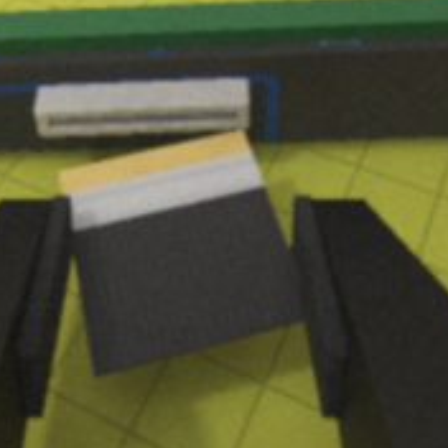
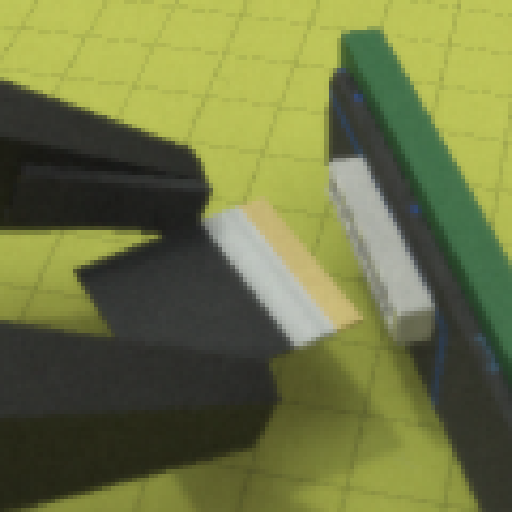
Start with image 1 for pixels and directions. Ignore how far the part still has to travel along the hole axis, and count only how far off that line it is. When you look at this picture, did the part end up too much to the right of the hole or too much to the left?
right

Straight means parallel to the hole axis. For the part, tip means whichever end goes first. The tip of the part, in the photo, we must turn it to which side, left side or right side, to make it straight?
right

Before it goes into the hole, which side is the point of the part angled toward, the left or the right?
It's angled toward the left.

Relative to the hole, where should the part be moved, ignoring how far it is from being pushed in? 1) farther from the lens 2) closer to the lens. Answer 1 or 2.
1

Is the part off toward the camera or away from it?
toward

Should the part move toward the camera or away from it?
away

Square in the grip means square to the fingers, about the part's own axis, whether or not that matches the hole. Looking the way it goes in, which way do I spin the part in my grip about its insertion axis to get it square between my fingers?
Clockwise

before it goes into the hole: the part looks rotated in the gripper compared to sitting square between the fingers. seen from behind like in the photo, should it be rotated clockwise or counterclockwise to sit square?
clockwise

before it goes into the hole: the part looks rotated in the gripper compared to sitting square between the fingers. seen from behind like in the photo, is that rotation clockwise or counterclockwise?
counterclockwise
